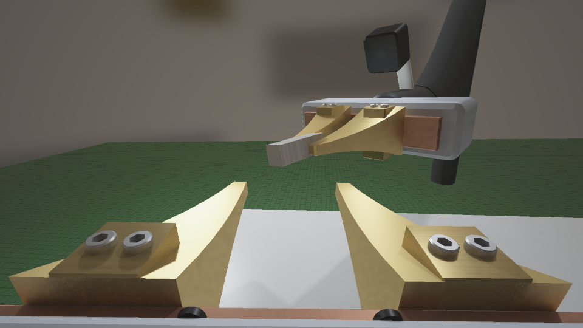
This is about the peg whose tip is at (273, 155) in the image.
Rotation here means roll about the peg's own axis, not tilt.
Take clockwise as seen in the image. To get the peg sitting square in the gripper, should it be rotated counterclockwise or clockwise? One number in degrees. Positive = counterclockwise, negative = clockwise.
-7
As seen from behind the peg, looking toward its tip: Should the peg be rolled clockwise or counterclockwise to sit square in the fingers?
counterclockwise
